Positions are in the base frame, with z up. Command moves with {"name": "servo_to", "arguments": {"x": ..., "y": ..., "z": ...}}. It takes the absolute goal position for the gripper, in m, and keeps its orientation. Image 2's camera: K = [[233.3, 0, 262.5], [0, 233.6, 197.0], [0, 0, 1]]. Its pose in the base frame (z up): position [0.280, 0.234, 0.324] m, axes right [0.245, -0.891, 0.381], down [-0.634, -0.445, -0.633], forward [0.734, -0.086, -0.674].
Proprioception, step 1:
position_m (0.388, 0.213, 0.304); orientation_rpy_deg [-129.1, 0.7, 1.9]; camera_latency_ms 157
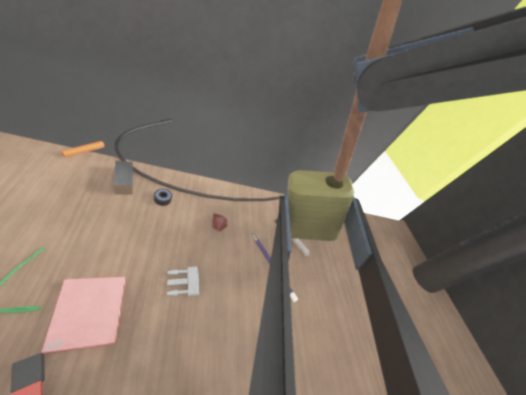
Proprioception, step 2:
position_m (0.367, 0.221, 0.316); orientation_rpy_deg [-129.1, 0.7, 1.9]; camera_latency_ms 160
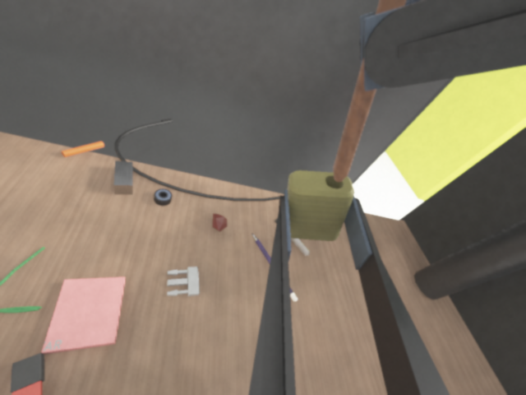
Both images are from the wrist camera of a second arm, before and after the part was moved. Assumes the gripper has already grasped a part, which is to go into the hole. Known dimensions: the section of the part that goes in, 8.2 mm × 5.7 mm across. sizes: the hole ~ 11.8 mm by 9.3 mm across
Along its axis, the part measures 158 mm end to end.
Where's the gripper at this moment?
(0.367, 0.221, 0.316)
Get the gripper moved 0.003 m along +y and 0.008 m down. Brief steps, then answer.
Now at (0.367, 0.221, 0.316)
Move by (0.000, 0.003, -0.008)
x: 0.367 + 0.000 = 0.367
y: 0.221 + 0.003 = 0.224
z: 0.316 - 0.008 = 0.308
Final answer: {"name": "servo_to", "arguments": {"x": 0.367, "y": 0.224, "z": 0.308}}
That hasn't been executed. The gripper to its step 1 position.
{"name": "servo_to", "arguments": {"x": 0.388, "y": 0.213, "z": 0.304}}
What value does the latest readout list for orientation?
[-129.1, 0.7, 1.9]
